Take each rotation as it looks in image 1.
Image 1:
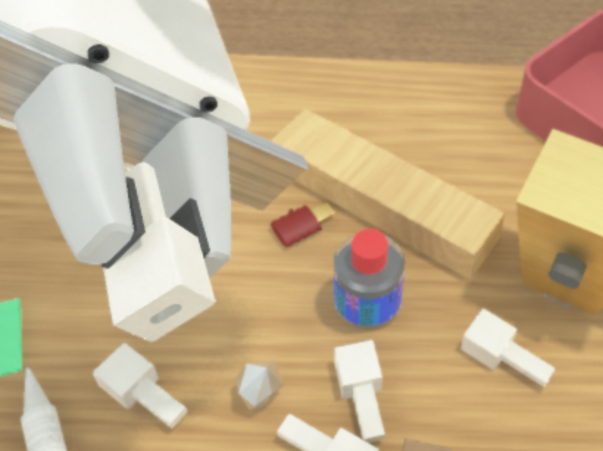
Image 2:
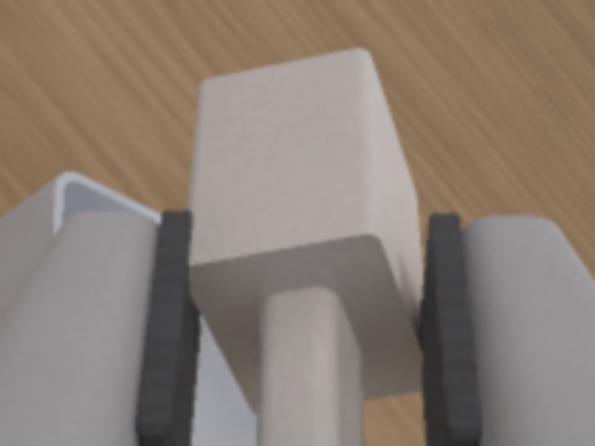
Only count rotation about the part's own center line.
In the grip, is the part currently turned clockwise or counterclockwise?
clockwise
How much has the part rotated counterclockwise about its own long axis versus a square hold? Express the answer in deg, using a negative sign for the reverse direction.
-16
